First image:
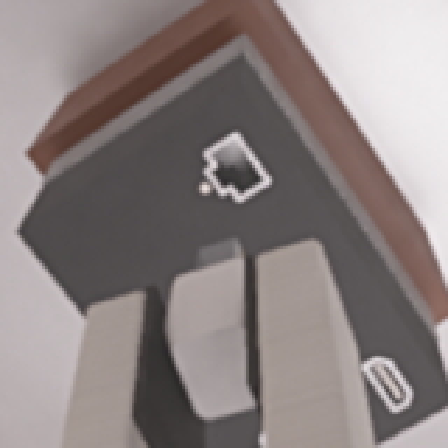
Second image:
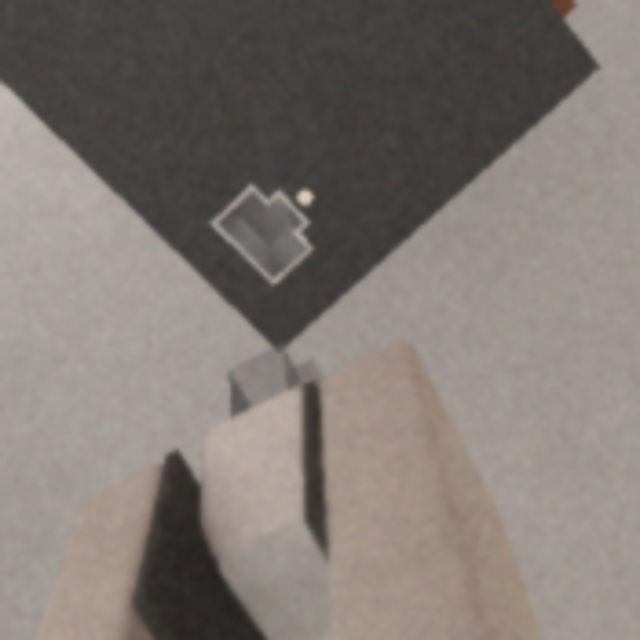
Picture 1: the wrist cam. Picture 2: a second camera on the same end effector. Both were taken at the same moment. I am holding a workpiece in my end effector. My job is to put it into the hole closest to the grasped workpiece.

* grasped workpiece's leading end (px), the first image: [229, 273]
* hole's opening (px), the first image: [237, 167]
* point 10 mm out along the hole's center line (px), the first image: [236, 183]
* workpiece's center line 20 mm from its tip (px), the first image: [225, 324]
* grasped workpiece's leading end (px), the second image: [279, 396]
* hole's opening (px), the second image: [263, 235]
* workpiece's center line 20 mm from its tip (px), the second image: [289, 492]
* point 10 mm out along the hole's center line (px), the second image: [265, 258]
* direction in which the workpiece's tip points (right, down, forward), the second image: [-0.06, -0.55, 0.83]
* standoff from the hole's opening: 54.7 mm
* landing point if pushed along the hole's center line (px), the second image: [262, 236]
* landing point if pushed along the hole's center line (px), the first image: [237, 167]
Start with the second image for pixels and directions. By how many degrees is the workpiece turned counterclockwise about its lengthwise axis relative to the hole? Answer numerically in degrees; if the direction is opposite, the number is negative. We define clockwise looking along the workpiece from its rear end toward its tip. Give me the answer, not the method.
-15
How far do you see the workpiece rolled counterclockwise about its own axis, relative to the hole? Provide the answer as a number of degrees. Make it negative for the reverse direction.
-15
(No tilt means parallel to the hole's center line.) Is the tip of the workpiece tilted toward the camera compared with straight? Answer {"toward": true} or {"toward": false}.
{"toward": true}
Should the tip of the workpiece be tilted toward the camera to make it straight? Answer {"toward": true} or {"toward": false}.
{"toward": false}
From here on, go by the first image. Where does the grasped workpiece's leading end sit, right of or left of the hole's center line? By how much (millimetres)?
0.0 mm
